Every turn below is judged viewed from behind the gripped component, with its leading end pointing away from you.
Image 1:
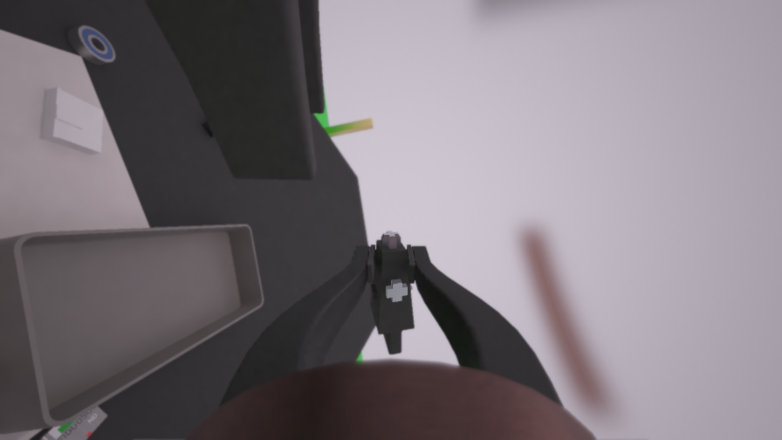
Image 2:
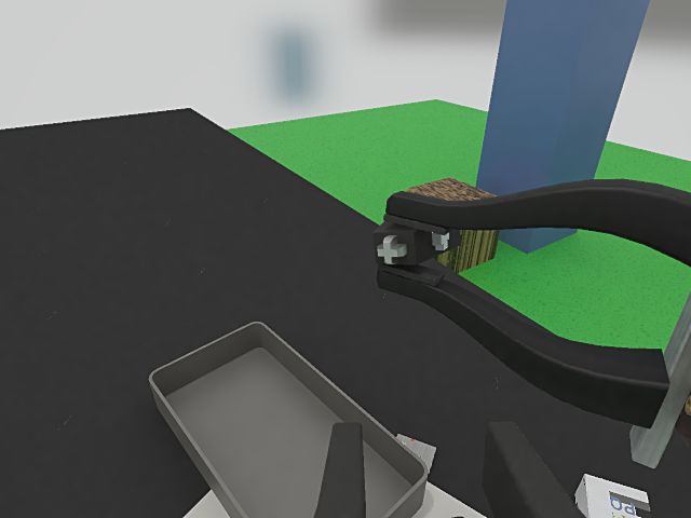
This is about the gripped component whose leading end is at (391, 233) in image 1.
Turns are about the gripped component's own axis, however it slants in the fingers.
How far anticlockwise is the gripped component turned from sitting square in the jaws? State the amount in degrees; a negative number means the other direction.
-13.7
